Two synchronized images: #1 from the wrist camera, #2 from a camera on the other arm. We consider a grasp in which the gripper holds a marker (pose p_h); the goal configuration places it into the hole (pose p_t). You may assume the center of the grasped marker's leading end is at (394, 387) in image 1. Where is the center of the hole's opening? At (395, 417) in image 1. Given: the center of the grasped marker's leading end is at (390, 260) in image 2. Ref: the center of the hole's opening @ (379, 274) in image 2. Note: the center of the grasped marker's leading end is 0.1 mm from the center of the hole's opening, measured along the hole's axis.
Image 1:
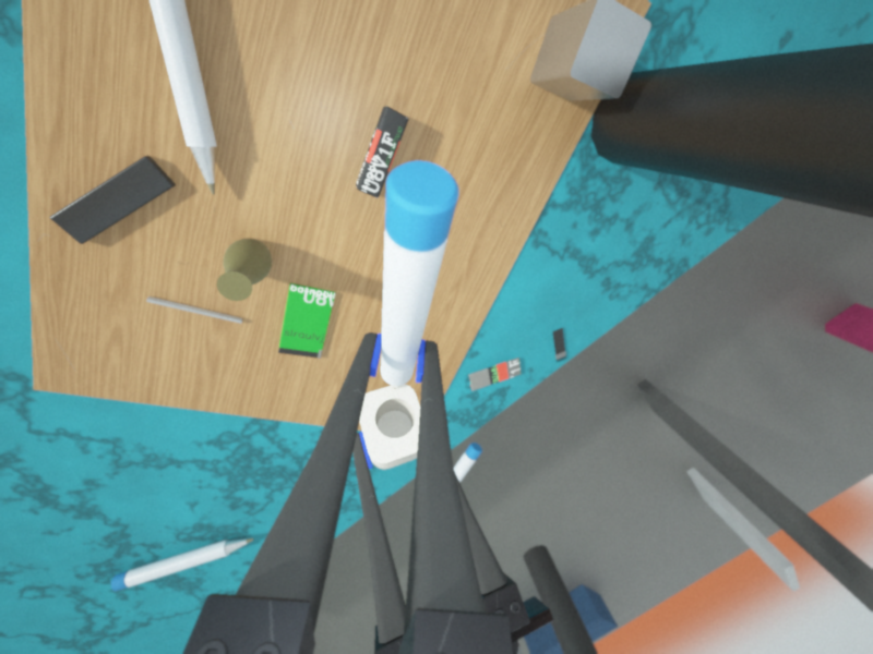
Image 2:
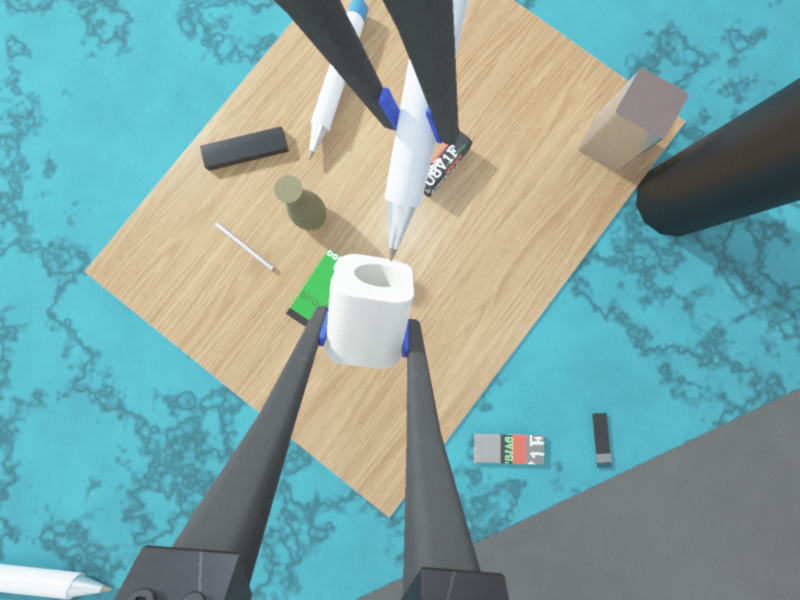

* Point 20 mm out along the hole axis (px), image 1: (395, 407)
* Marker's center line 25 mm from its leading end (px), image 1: (396, 371)
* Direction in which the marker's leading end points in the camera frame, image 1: [-0.14, 0.45, 0.88]
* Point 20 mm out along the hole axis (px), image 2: (386, 225)
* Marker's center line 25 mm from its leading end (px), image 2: (402, 203)
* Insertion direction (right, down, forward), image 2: [-0.17, 0.85, 0.50]
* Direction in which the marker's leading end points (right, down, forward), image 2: [-0.20, 0.84, 0.50]
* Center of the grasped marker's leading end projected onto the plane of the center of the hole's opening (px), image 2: (390, 261)
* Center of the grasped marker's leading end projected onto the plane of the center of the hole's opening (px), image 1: (394, 387)

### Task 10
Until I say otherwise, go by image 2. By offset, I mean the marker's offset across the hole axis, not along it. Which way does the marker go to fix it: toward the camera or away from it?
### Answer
Toward the camera, 14.8 mm.

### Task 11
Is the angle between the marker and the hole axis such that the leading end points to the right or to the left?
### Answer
Left

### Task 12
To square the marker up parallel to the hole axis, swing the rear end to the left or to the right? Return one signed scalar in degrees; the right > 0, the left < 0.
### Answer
-2

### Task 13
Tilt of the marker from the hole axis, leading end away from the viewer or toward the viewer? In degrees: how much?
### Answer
0 degrees

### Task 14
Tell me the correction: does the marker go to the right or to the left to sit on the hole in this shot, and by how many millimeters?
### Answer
To the left, 3.7 millimeters

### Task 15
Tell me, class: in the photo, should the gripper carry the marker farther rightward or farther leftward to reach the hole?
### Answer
It should carry it farther leftward.
